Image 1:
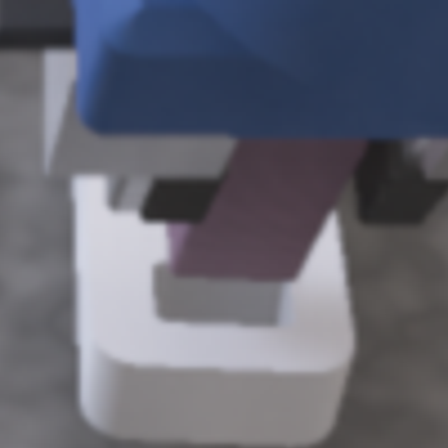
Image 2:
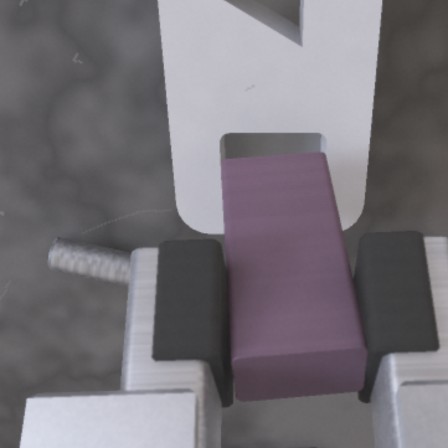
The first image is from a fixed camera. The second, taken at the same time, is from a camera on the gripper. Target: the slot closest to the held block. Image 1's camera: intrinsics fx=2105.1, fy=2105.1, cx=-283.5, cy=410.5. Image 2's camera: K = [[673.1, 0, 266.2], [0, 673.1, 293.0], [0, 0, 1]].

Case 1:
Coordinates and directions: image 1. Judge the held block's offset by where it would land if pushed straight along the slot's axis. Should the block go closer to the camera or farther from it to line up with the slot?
Closer

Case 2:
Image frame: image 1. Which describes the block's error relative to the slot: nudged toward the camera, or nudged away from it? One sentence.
It's nudged away from the camera.

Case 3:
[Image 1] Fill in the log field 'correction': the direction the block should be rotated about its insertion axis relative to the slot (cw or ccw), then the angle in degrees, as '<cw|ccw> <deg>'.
cw 2

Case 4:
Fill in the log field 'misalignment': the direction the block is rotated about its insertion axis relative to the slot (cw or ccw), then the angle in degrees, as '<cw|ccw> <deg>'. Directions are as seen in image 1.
ccw 2

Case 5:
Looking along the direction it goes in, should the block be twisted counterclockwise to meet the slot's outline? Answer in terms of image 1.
No.

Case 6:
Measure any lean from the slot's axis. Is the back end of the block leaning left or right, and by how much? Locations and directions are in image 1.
Right, 7°

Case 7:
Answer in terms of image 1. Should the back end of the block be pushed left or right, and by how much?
Left, 7°

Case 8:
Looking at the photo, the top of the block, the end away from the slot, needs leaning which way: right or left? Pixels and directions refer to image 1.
left

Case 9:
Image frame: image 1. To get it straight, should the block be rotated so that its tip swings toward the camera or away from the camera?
Toward the camera

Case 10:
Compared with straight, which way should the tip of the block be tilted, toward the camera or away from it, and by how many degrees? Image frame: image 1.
Toward the camera, 13°
